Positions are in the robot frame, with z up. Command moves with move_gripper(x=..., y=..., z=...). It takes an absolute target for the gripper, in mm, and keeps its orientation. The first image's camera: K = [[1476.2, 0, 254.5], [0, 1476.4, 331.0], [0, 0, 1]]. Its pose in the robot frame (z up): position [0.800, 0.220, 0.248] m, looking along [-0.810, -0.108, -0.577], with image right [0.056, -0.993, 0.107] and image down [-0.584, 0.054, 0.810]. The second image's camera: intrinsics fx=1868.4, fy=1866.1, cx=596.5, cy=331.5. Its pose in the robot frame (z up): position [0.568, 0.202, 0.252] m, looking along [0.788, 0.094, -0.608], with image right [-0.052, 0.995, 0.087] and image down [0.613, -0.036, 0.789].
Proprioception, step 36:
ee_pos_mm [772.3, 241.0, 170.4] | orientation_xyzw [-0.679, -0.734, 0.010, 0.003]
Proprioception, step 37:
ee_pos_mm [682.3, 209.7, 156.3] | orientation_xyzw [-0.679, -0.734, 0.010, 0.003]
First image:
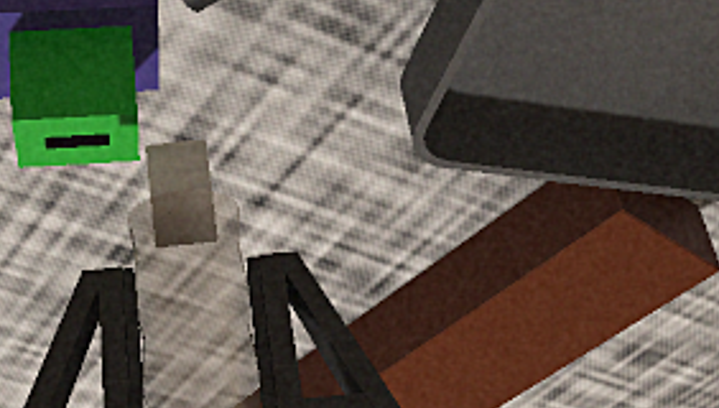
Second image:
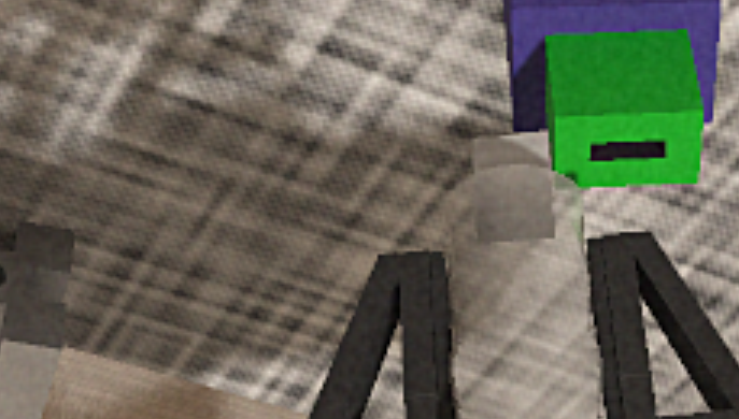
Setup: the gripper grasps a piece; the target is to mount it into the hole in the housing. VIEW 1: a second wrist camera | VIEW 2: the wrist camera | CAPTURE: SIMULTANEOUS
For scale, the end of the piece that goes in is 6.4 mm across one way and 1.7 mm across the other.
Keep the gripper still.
move_gripper(x=682.3, y=209.7, z=156.3)
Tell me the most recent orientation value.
[-0.679, -0.734, 0.010, 0.003]
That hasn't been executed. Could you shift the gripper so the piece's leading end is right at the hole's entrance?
move_gripper(x=683.7, y=220.0, z=156.3)
